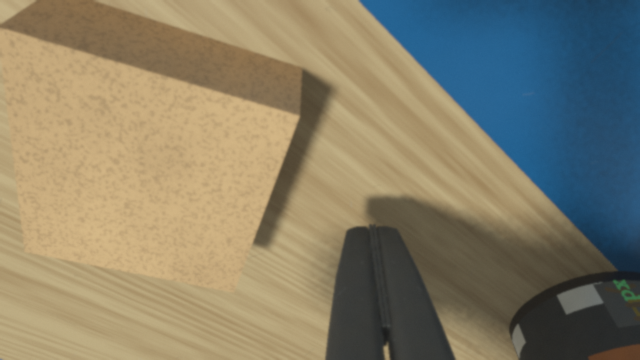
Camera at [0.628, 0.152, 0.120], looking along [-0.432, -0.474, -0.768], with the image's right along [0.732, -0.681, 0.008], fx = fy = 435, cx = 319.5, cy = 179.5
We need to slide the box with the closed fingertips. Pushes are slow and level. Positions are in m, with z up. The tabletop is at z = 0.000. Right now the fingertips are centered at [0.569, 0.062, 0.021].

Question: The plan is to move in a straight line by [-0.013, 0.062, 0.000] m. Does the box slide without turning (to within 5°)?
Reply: No.
